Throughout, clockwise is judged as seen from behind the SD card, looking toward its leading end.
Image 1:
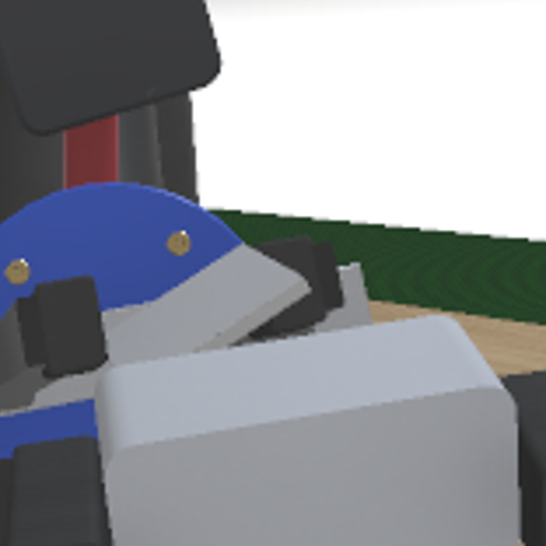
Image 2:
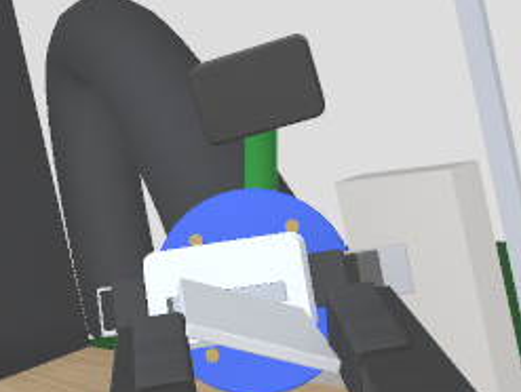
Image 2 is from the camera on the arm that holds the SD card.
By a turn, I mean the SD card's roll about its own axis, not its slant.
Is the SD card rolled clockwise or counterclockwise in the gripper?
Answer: Clockwise
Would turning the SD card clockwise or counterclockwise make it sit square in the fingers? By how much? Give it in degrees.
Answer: 23 degrees counterclockwise
